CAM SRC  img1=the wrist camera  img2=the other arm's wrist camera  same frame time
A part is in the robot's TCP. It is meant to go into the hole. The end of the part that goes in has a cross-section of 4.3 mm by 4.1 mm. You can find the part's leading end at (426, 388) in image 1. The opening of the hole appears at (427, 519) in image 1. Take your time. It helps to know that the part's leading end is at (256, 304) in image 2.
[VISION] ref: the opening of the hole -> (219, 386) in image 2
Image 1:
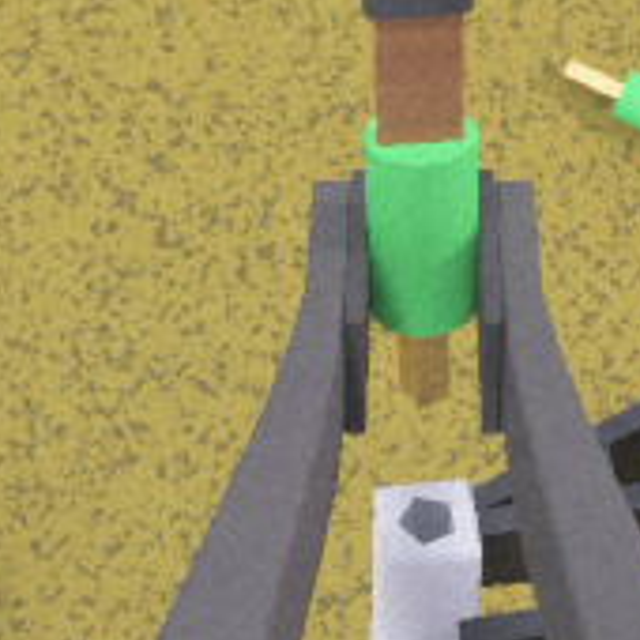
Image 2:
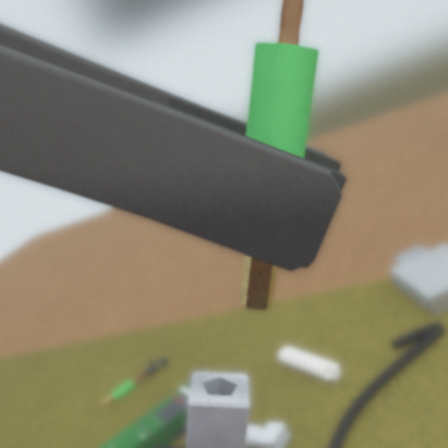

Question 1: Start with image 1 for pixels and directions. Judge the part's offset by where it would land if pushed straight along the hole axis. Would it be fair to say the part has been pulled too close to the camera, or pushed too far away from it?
pushed
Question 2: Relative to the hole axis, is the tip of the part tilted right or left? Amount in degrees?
right, 2°
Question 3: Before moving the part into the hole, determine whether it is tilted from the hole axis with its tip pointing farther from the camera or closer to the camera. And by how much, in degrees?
closer, 1°
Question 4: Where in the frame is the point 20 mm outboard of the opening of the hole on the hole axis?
(434, 367)
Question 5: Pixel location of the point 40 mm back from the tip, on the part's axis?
(418, 25)
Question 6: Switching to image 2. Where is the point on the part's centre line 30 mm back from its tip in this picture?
(288, 36)
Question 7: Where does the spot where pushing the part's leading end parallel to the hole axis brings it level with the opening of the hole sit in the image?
(247, 388)
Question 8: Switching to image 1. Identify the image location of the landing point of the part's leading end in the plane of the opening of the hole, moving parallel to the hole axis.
(422, 483)
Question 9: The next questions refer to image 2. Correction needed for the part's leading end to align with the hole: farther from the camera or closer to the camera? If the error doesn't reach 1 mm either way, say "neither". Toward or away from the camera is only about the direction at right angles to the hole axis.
neither
